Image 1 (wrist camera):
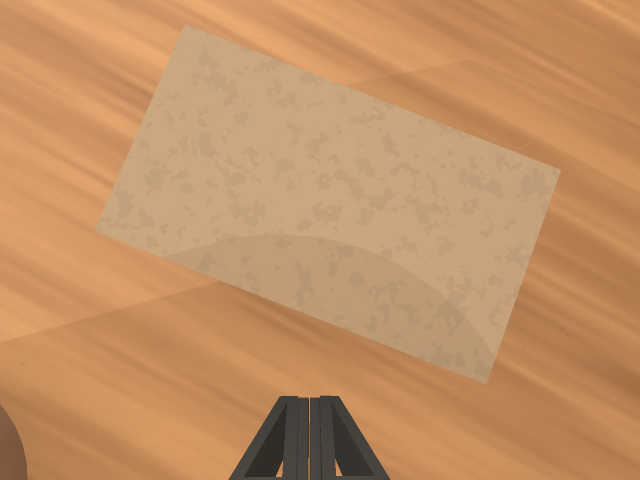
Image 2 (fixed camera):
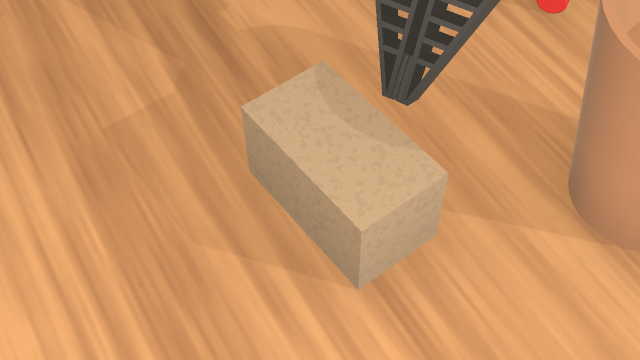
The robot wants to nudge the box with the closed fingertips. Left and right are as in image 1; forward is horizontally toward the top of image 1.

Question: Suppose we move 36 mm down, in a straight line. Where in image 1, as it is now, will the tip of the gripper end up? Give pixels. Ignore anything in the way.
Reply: [309, 377]

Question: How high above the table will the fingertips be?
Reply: -9 mm

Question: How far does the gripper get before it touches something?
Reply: About 25 mm

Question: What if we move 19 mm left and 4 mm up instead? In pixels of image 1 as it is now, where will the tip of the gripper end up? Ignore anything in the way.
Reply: [215, 425]
